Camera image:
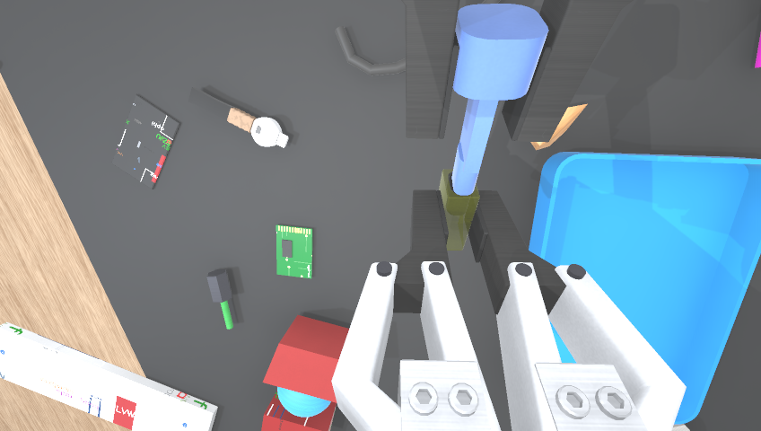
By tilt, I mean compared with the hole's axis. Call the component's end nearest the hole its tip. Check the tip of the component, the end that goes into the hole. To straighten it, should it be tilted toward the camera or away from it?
Toward the camera
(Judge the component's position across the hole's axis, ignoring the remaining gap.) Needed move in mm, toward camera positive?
-2 mm
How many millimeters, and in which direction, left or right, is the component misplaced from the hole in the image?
1 mm, right
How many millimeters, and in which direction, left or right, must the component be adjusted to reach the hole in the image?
1 mm, left
